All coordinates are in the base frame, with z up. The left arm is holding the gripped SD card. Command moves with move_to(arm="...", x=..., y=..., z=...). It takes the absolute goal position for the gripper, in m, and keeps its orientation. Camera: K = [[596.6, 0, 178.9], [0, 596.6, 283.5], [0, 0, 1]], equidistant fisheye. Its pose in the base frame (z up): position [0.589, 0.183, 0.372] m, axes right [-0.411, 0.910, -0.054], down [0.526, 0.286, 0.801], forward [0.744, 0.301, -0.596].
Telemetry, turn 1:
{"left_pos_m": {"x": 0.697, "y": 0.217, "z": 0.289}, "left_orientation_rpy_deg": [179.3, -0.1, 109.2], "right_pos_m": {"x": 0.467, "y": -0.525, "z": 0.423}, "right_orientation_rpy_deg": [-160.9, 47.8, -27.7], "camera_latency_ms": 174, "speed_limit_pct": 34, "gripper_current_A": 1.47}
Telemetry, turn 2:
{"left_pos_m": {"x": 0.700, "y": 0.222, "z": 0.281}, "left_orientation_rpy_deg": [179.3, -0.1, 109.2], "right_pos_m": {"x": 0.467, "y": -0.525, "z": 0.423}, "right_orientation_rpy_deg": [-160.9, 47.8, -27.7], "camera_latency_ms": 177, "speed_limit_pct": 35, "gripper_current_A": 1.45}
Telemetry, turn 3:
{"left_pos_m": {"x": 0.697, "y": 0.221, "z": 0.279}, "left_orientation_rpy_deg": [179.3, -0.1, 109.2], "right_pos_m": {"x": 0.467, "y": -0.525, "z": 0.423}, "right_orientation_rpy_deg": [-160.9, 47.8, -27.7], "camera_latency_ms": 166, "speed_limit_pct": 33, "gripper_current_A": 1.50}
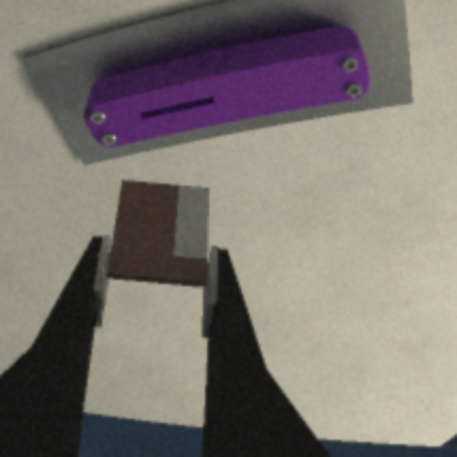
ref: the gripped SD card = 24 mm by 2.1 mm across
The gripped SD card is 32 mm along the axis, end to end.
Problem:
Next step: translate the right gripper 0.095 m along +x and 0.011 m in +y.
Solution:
move_to(arm="right", x=0.562, y=-0.514, z=0.423)
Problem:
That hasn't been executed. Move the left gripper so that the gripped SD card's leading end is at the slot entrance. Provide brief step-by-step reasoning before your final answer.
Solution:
Now at {"x": 0.697, "y": 0.221, "z": 0.279}
Move by {"x": 0.000, "y": 0.001, "z": -0.037}
x: 0.697 + 0.000 = 0.697
y: 0.221 + 0.001 = 0.222
z: 0.279 - 0.037 = 0.242
Answer: move_to(arm="left", x=0.697, y=0.222, z=0.242)
